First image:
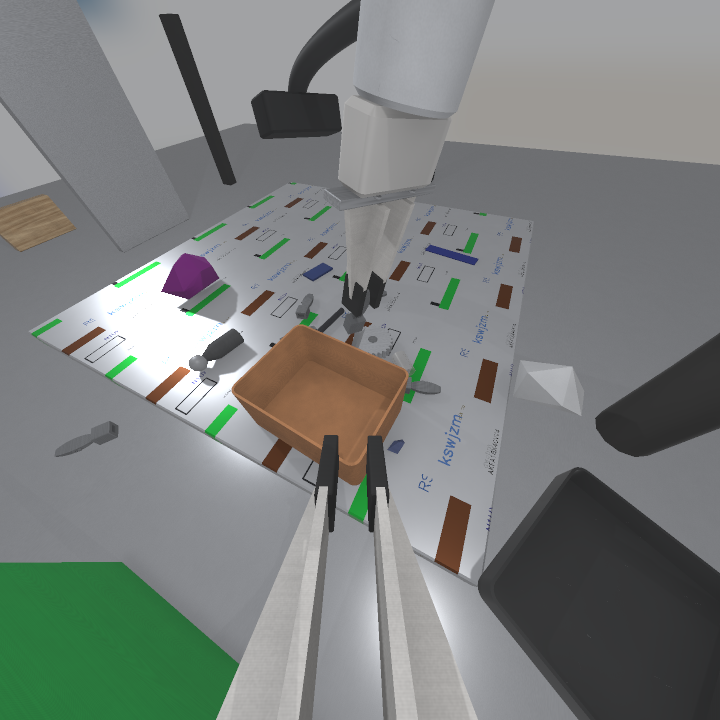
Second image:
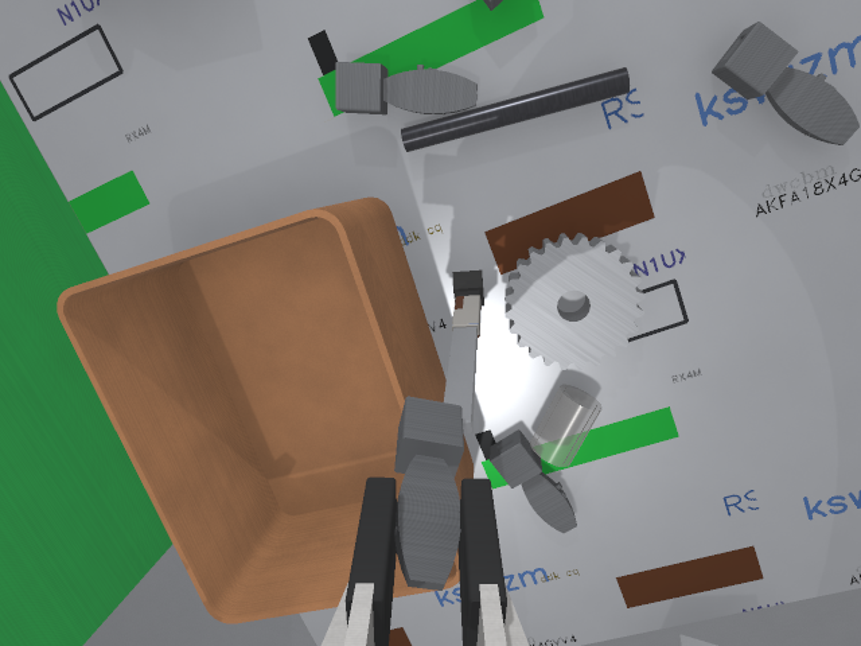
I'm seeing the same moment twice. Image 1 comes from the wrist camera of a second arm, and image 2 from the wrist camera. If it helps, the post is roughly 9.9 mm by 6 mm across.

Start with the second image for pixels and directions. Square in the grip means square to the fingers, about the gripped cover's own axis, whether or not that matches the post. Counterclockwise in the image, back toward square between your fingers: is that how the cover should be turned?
Yes
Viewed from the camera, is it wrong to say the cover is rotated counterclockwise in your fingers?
Yes
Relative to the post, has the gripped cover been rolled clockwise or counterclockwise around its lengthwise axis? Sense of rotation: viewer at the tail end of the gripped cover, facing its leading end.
clockwise
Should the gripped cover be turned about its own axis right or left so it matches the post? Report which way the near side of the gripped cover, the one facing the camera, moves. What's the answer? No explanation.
left
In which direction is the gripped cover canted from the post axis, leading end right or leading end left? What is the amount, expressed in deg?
5.4 deg left
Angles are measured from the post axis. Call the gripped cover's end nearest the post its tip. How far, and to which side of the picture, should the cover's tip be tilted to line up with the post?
5.4° to the right
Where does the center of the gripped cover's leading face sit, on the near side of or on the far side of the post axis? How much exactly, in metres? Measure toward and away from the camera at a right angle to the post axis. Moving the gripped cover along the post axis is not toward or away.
0.0044 m to the near side
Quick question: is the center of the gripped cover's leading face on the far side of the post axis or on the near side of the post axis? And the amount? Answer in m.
0.0044 m to the near side
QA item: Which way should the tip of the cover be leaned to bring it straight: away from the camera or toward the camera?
The tip should be leaned 1.5° toward the camera.
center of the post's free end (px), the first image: (360, 328)
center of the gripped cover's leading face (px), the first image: (352, 328)
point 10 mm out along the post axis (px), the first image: (362, 323)
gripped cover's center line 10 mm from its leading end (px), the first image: (354, 322)
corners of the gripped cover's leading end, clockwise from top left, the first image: (342, 325), (356, 321), (362, 331), (348, 334)
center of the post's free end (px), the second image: (456, 428)
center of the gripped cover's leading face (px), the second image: (429, 417)
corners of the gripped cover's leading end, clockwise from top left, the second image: (406, 395), (462, 405), (451, 438), (397, 429)
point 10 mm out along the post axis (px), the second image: (454, 450)
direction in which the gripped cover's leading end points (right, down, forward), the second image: [-0.01, -0.52, 0.86]
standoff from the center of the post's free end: 0.0012 m
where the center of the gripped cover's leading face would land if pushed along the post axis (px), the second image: (430, 414)
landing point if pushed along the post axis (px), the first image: (352, 328)
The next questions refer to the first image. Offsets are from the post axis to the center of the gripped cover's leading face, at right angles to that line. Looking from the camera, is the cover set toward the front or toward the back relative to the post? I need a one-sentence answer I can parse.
It is set toward the front.
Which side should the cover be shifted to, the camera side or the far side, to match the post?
The far side, 3.9 mm.
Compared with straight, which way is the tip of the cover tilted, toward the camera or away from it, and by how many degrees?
Toward the camera, 5.0°
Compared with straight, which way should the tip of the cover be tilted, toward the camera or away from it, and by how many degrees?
Away from the camera, 5.0°
